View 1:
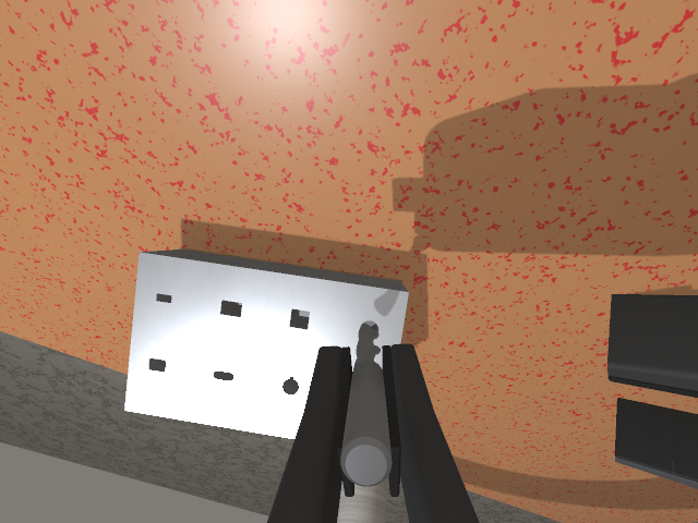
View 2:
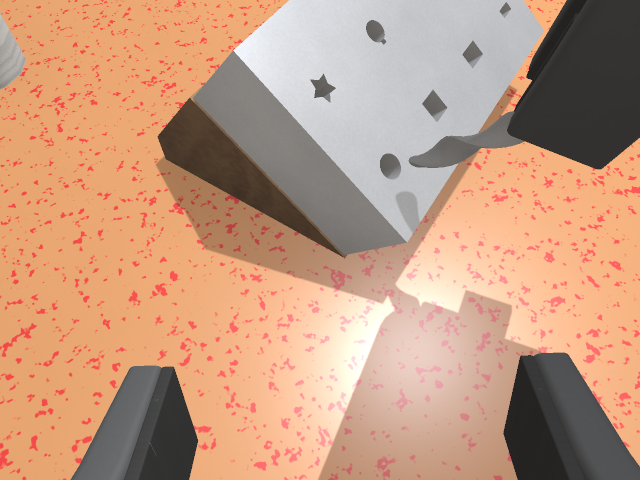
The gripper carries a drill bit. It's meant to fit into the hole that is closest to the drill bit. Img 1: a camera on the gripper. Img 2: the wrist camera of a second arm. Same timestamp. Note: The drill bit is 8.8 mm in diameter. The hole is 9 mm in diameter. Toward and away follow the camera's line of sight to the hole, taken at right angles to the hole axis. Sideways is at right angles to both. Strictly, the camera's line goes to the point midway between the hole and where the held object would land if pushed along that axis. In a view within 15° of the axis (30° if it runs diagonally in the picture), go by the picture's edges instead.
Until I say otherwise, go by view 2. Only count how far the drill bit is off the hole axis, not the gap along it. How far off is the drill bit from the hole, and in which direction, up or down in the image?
2 mm down
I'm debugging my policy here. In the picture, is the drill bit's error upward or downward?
Downward
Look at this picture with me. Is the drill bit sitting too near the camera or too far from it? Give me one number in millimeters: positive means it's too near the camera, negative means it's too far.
-2 mm
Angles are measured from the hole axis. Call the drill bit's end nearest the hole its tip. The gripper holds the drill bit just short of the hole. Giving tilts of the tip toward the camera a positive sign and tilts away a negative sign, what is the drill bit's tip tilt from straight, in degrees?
+1.6°
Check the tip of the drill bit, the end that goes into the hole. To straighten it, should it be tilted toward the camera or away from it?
Away from it
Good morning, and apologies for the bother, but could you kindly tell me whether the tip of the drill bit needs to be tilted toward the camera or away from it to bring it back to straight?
Away
